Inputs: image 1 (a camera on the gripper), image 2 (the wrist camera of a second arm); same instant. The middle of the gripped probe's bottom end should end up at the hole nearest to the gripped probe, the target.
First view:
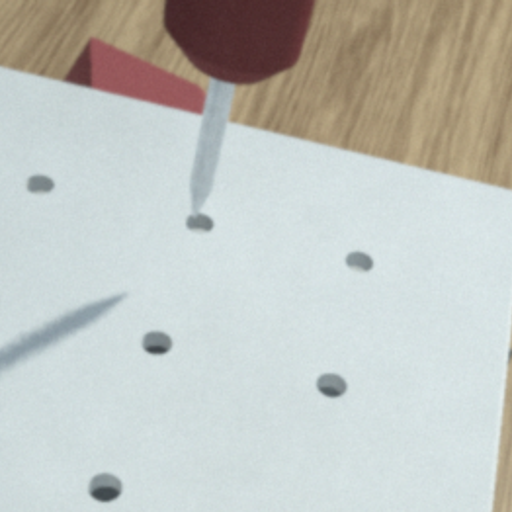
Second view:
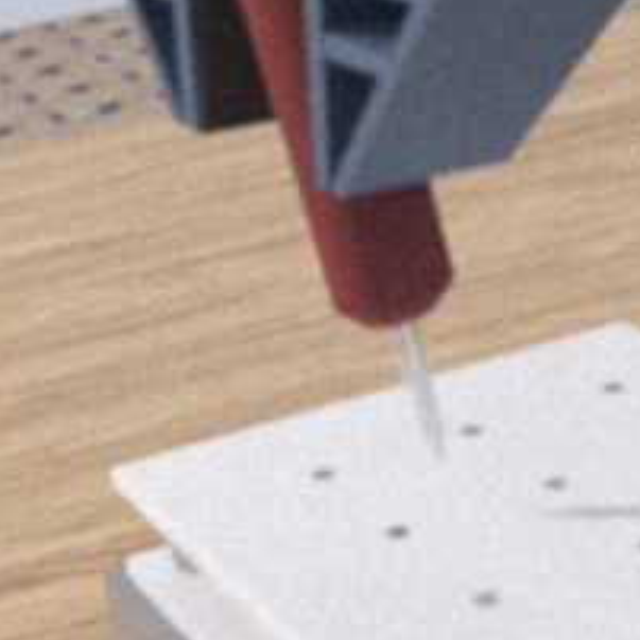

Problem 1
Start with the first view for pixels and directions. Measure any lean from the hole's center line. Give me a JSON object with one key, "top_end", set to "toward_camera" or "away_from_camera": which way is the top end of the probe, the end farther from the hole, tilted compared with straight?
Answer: {"top_end": "away_from_camera"}
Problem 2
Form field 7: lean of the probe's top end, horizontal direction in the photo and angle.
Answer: Right, 7°
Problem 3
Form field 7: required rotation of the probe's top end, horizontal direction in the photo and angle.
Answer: Left, 7°
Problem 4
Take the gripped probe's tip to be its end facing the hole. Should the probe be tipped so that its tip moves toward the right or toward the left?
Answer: Its tip should move toward the right.
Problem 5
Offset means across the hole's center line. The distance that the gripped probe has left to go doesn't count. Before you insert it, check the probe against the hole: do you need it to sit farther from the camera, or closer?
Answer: Farther
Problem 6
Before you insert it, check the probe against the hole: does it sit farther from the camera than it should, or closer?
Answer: Closer
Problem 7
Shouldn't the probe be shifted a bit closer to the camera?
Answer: No
